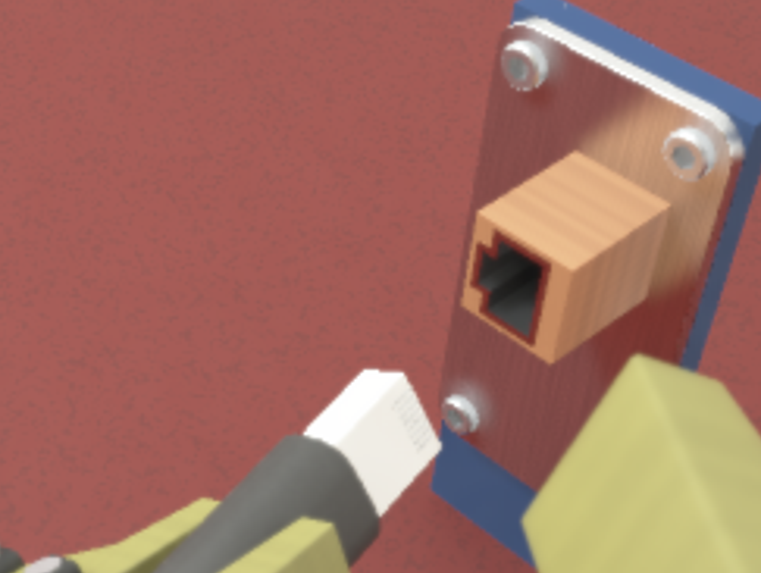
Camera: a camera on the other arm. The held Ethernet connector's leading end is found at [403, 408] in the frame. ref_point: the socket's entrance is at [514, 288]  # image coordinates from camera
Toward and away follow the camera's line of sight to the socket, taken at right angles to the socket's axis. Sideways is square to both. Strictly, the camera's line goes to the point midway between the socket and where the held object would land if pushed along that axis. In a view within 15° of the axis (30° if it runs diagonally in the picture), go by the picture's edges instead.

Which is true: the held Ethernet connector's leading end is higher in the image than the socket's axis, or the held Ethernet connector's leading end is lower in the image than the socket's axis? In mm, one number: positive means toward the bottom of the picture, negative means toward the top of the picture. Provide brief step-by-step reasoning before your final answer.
Tip at [403, 408], socket at [514, 288]
Gap along the axis ≈ 24.7 mm
Pushed straight in, it lands at [534, 319]
Its miss has a component of 36.6 px toward the bottom of the picture
Scale that way ≈ 7.73 px/mm
Offset = 36.6 / 7.73 = 4.7 mm
So: +4.7
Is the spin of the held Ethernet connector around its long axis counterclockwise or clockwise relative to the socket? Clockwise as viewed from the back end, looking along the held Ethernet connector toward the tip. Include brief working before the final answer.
Across its tip, its midline runs from [384, 370] to [422, 444]
Matched to the socket, that would run from [405, 376] to [401, 438]
So it's rolled about 32° counterclockwise
So: counterclockwise
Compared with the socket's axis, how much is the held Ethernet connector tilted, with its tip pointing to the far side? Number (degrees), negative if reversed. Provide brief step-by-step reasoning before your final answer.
Tip at [403, 408]
10 mm back along its center line: [356, 458]
If it were straight, that would be at [346, 447]
The difference has a component of 0.5 px to the near side
At about 4.43 px/mm, that's 0.5 / 4.43 = 0.1 mm
Its back end leans asin(0.1 / 10) = 1° that way, so its tip points to the far side
So: +1
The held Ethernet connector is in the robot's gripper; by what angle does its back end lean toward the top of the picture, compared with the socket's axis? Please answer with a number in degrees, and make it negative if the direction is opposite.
-11
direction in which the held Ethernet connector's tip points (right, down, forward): [0.65, -0.61, 0.45]
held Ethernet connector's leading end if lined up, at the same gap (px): [382, 376]
